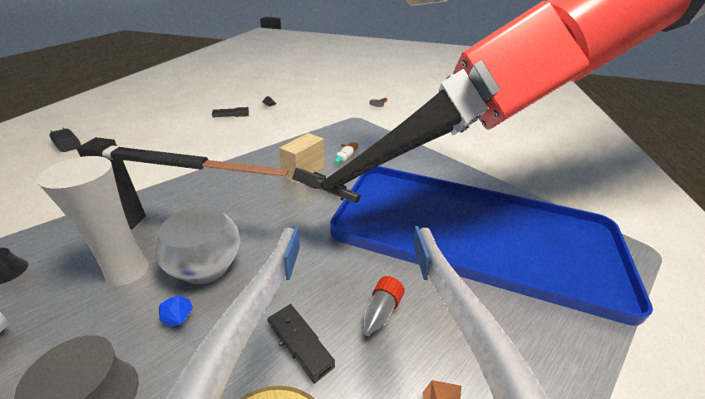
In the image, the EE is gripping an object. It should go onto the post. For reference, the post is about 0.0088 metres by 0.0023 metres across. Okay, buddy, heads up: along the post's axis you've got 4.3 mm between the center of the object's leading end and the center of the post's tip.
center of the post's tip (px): (286, 173)
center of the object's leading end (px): (297, 173)
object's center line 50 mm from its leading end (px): (355, 197)
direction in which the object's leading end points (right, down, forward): [-0.92, -0.37, 0.15]
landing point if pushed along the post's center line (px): (291, 173)
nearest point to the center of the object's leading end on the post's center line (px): (292, 173)
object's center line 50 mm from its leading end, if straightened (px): (360, 181)
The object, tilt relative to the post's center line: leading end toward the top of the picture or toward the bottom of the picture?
up
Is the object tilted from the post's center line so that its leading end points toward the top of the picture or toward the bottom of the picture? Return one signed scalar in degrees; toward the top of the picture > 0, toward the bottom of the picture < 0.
15.0
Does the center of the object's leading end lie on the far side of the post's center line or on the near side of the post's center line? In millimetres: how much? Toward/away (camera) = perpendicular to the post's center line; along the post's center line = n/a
Can't tell exactly from this view: probably between 7.0 mm to the far side and 17.0 mm to the far side. I'd look again from closer, or from another side.
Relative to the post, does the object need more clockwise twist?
No.
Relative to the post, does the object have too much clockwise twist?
Yes.
